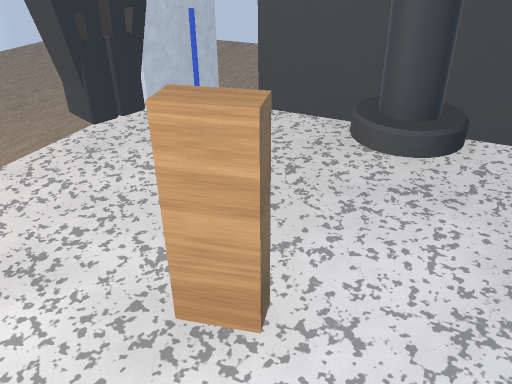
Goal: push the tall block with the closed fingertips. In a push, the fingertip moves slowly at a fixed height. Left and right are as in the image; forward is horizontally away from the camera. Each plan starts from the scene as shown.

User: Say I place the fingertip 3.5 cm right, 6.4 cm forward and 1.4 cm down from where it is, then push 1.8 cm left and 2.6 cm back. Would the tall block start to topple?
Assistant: Yes

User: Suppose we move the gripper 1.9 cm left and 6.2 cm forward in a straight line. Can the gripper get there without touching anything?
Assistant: Yes.

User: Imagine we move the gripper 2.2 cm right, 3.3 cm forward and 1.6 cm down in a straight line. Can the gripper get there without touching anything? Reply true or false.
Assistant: false

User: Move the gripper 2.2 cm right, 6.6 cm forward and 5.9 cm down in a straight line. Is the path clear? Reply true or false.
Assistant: false

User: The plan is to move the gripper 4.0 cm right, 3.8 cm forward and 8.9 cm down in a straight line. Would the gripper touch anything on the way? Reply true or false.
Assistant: true
